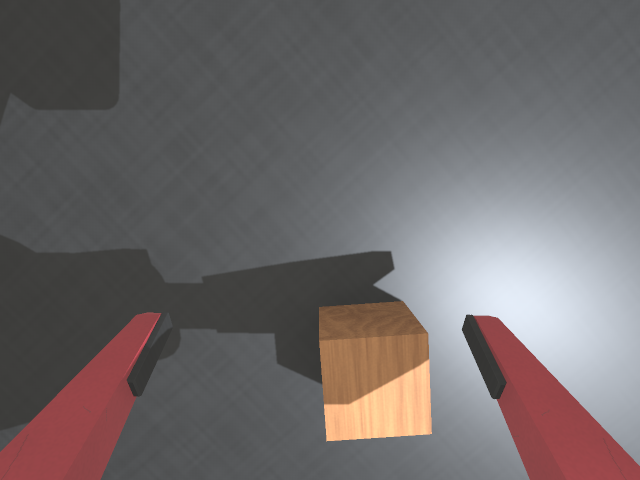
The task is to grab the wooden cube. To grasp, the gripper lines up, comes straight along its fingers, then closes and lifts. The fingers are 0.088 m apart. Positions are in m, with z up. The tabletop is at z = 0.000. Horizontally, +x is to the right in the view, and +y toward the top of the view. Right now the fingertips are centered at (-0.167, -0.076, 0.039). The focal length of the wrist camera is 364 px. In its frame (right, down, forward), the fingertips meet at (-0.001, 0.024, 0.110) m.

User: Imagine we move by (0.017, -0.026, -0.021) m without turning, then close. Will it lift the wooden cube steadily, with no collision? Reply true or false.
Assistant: true

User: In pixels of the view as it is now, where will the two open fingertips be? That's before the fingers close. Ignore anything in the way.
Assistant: (244, 368) and (484, 370)

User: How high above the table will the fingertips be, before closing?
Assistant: 0.018 m

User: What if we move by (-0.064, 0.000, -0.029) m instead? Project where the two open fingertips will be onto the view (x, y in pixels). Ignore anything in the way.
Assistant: (33, 293) and (266, 295)

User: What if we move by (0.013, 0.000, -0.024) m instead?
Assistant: (234, 296) and (473, 298)
